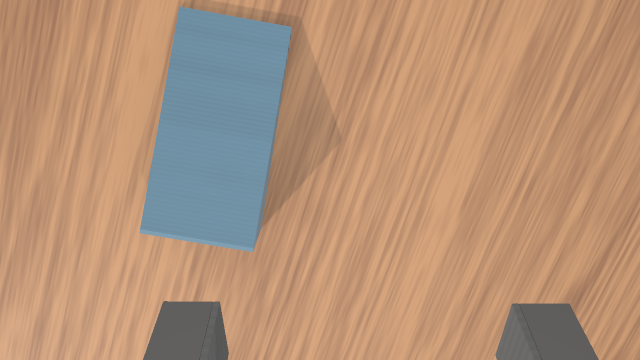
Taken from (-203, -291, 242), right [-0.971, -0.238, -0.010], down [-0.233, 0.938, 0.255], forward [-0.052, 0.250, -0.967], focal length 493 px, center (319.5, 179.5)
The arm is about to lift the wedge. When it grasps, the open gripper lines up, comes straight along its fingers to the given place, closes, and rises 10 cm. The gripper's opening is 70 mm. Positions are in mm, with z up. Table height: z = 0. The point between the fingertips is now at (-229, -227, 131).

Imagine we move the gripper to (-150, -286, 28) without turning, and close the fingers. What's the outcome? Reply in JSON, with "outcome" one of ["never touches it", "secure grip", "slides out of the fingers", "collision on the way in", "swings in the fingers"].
{"outcome": "never touches it"}
